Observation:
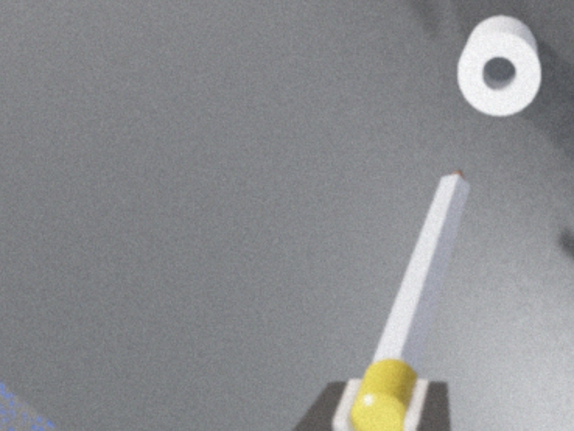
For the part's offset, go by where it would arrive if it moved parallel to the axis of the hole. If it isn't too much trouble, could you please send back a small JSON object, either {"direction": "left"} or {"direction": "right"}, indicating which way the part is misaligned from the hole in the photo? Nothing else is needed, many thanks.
{"direction": "left"}
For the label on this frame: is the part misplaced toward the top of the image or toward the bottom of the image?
Bottom
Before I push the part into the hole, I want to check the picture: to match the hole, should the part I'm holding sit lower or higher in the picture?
higher
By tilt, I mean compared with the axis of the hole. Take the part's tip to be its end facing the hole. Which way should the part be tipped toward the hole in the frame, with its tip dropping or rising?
dropping
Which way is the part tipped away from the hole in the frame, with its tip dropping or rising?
rising
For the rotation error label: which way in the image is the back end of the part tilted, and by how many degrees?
Left, 2°
